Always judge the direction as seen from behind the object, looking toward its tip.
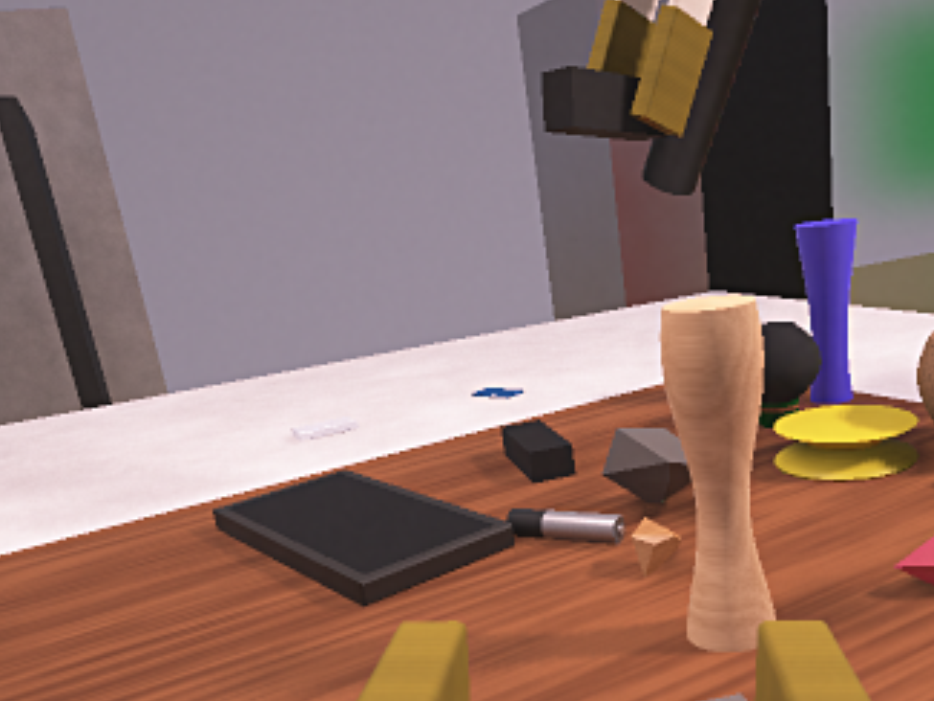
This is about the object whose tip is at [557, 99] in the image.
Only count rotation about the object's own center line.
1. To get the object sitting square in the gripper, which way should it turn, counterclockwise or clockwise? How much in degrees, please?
counterclockwise, 16 degrees
